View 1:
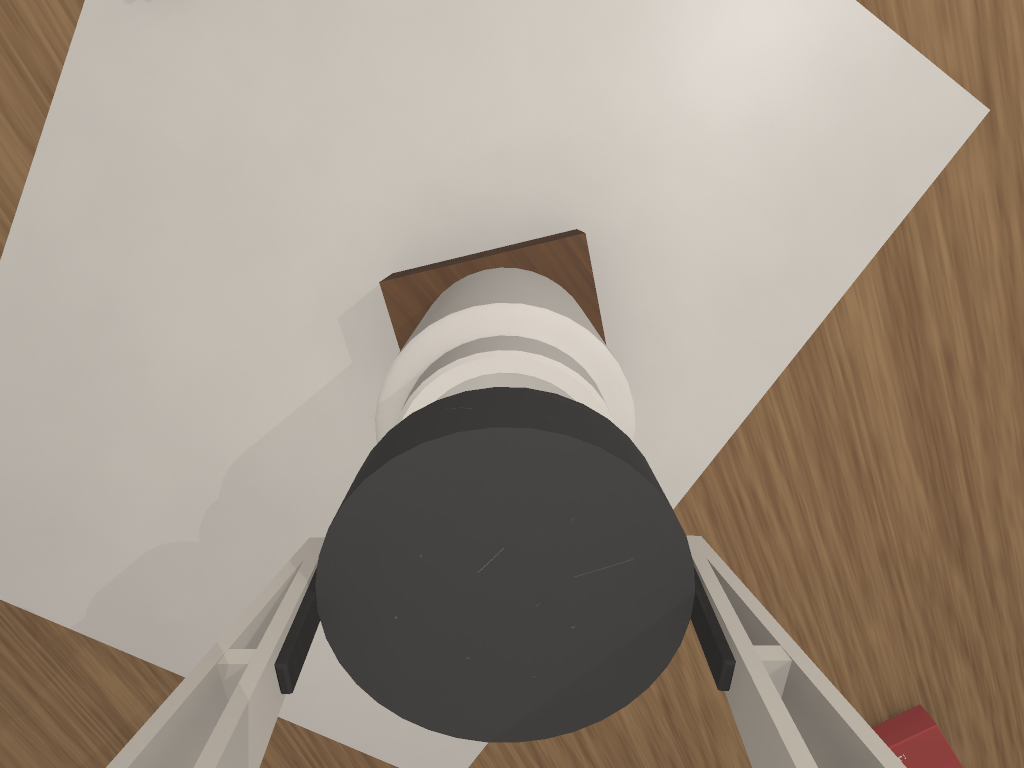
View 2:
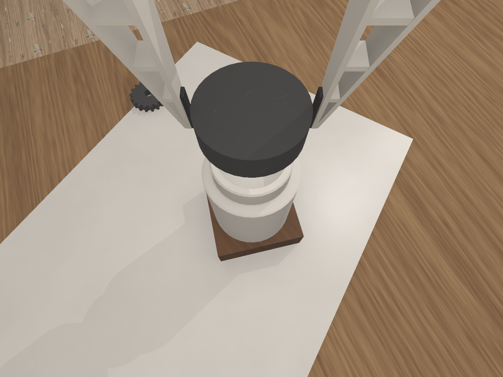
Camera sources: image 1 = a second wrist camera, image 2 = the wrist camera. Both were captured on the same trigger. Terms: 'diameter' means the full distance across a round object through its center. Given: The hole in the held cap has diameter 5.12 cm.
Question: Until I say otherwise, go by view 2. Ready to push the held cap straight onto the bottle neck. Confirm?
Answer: Yes. It's lined up and straight, so push it straight on.
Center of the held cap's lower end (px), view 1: (505, 536)
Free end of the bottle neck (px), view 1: (505, 463)
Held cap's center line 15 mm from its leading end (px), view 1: (506, 594)
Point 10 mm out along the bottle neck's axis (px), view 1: (505, 485)
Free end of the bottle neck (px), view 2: (251, 156)
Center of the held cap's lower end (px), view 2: (251, 128)
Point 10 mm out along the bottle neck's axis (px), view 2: (251, 147)
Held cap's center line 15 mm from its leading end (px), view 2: (251, 108)
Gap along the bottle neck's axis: 27.8 mm
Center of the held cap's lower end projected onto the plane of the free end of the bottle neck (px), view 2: (251, 156)
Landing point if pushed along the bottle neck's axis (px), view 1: (505, 463)
